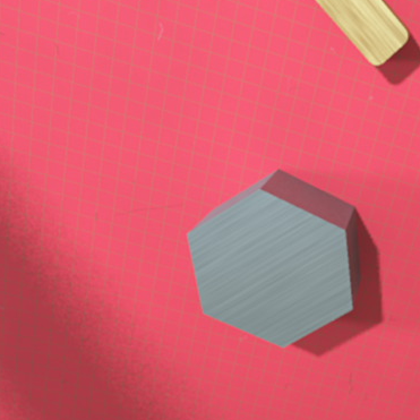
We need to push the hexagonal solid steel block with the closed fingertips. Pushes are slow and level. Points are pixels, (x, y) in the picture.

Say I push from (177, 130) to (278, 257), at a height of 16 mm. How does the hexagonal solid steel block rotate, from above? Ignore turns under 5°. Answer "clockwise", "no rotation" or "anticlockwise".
no rotation
